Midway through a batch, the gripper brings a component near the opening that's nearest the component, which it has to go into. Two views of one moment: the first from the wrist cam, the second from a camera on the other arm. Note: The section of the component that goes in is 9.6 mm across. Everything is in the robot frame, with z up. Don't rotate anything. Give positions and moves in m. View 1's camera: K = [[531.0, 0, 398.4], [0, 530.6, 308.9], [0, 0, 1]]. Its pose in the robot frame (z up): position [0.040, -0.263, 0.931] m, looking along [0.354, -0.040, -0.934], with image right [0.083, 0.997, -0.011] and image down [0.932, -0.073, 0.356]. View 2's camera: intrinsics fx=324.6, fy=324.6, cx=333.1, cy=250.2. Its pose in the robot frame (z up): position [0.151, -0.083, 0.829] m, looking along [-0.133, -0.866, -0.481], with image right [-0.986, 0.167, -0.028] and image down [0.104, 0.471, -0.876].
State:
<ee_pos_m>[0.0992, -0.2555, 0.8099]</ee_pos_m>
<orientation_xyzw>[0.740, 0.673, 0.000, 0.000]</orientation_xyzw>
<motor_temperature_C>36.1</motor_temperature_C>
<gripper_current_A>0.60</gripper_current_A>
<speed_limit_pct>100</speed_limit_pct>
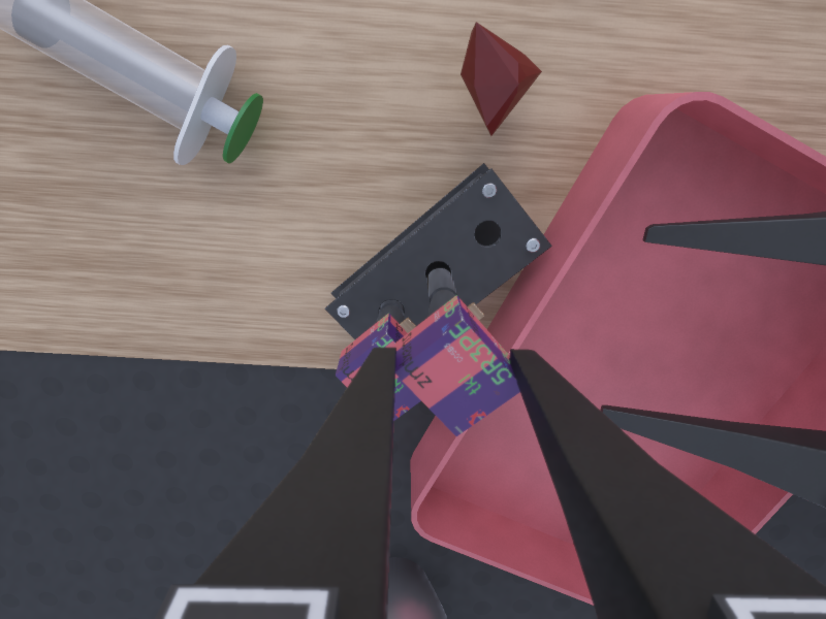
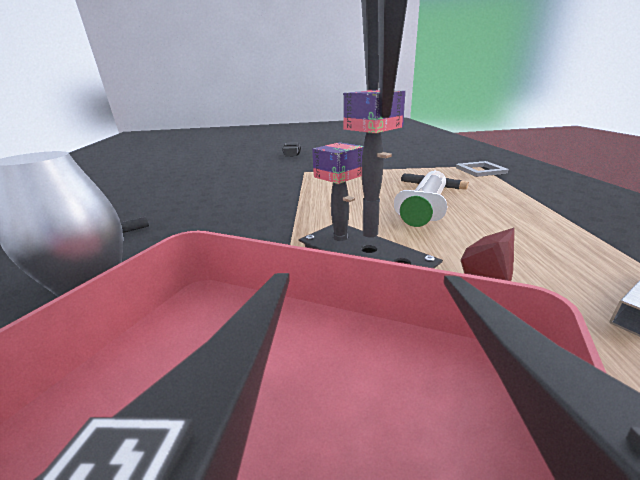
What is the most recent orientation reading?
[0.740, 0.673, 0.000, 0.000]
